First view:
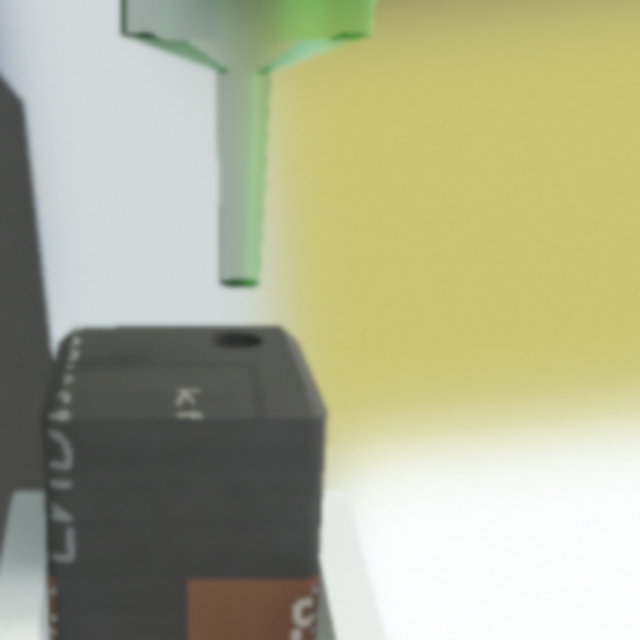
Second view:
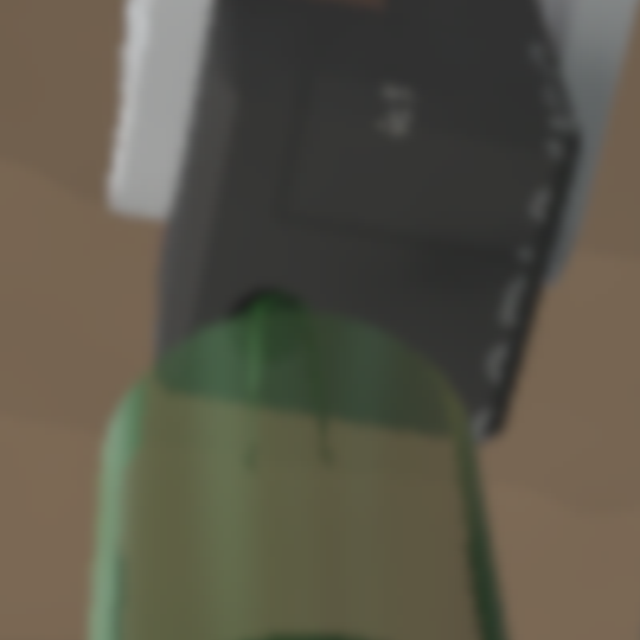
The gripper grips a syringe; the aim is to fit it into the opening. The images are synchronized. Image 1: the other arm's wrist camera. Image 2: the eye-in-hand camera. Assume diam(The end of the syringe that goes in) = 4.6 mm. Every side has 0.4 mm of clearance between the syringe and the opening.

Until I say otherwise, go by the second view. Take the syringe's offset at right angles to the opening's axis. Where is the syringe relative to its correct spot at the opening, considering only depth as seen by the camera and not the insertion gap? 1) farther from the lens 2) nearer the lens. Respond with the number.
2

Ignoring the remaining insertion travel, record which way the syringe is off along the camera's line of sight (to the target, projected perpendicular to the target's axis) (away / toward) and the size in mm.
Toward, 3 mm

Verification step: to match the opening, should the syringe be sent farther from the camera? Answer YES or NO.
YES

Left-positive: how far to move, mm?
1 mm
